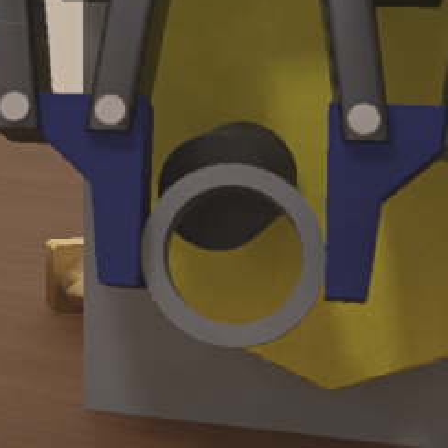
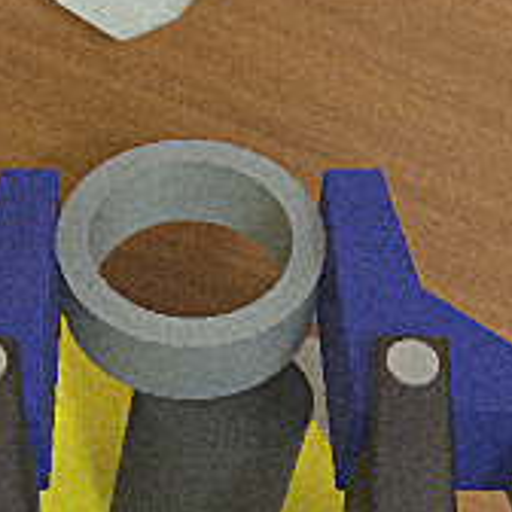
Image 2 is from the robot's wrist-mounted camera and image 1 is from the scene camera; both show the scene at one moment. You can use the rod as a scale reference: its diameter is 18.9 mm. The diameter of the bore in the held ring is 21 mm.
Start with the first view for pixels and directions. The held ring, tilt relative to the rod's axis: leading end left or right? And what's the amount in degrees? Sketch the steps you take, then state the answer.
Leading end at (235, 258)
10 mm back along its center line: (232, 254)
If it were straight, that would be at (221, 270)
The difference has a component of 10.2 px right
At about 6.57 px/mm, that's 10.2 / 6.57 = 1.6 mm
Its tail end leans asin(1.6 / 10) = 9° that way, so its leading end points left
=> left, 9 degrees

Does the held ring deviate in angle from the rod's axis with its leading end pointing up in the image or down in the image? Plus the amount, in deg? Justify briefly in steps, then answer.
Leading end at (235, 258)
10 mm back along its center line: (232, 254)
If it were straight, that would be at (221, 270)
The difference has a component of 16.6 px up in the image
At about 6.55 px/mm, that's 16.6 / 6.55 = 2.5 mm
Its tail end leans asin(2.5 / 10) = 14° that way, so its leading end points down in the image
=> down, 14 degrees

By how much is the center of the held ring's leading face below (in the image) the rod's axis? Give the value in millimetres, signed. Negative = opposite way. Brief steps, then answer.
Leading end at (235, 258), rod at (214, 192)
Gap along the axis ≈ 4.2 mm
Pushed straight on, it lands at (241, 253)
Its miss has a component of 59.5 px down in the image
Scale that way ≈ 6.18 px/mm
Offset = 59.5 / 6.18 = 9.6 mm
=> 9.6

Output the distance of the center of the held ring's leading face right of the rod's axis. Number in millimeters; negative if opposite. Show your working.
Leading end at (235, 258), rod at (214, 192)
Gap along the axis ≈ 4.2 mm
Pushed straight on, it lands at (241, 253)
Its miss has a component of 26.8 px right
Scale that way ≈ 6.18 px/mm
Offset = 26.8 / 6.18 = 4.3 mm
=> 4.3
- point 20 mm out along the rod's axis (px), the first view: (184, 211)
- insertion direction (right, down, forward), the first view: [0.39, -0.02, 0.92]
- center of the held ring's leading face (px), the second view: (188, 293)
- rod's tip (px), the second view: (225, 385)
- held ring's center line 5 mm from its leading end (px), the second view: (189, 264)
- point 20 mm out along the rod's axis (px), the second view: (265, 231)
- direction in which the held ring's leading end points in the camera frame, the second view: [0.00, 0.63, 0.77]
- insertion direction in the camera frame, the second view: [-0.16, 0.80, 0.58]
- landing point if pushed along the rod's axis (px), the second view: (182, 322)
